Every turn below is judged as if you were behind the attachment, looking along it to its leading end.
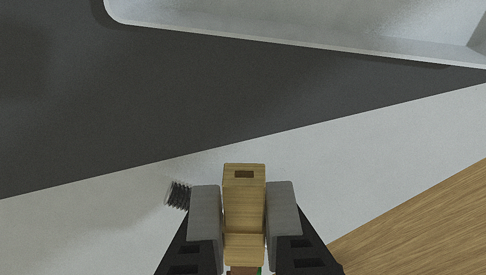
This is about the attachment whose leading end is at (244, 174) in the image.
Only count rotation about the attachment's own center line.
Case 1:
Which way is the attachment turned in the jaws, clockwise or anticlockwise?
Anticlockwise
